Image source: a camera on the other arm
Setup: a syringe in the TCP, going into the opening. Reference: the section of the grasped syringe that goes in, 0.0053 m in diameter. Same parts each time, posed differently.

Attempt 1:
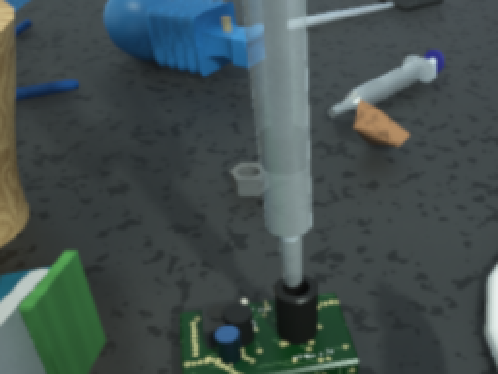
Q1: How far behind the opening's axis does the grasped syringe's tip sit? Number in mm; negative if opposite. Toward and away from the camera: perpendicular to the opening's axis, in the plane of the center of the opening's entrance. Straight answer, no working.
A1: 2

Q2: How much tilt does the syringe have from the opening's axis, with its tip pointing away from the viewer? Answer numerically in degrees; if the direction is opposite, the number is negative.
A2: 2

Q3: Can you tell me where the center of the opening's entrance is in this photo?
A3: (296, 287)

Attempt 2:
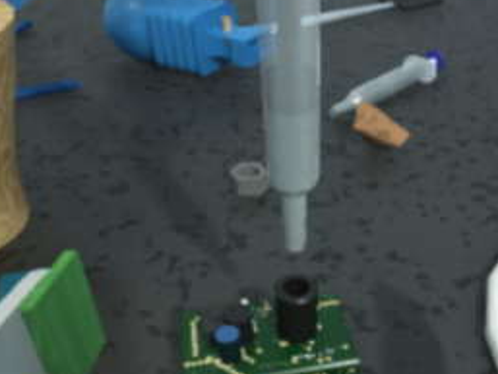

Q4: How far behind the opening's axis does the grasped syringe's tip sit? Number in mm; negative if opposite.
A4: 0

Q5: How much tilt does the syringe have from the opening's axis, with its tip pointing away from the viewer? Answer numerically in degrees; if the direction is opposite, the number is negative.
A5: 0

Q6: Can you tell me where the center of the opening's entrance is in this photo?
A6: (296, 287)

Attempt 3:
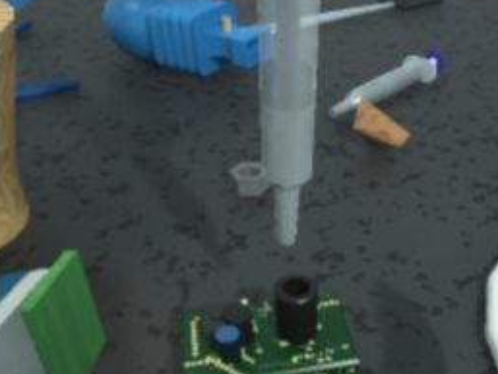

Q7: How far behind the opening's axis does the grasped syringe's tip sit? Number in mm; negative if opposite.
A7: 3

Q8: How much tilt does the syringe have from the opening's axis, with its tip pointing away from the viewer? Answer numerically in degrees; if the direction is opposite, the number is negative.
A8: 0

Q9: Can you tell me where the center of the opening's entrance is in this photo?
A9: (296, 287)

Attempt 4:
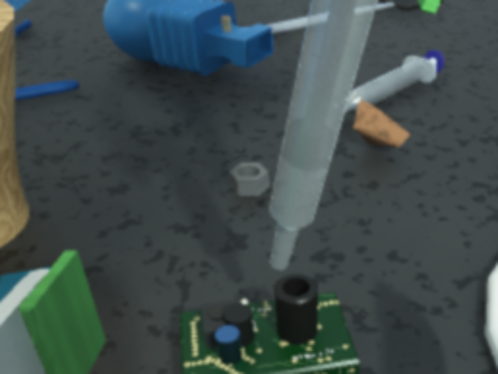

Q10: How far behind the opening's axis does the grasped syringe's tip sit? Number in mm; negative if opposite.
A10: 7

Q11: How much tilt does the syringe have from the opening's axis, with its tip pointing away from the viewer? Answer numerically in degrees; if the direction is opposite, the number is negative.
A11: 8

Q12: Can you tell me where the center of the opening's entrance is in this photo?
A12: (296, 287)

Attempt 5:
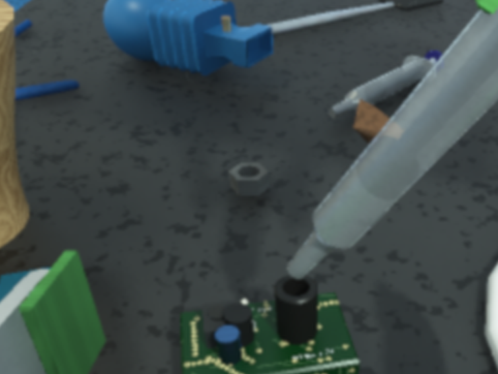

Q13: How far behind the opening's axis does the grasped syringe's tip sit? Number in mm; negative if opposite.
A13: -4

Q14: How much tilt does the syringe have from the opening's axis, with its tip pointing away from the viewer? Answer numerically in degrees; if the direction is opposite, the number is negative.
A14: 16

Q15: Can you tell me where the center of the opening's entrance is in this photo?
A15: (296, 287)

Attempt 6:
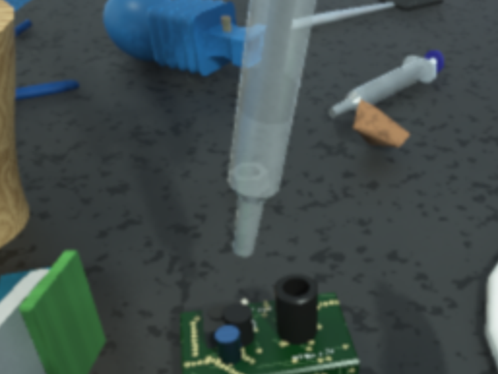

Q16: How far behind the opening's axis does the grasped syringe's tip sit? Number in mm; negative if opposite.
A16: -1

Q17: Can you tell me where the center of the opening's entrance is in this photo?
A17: (296, 287)
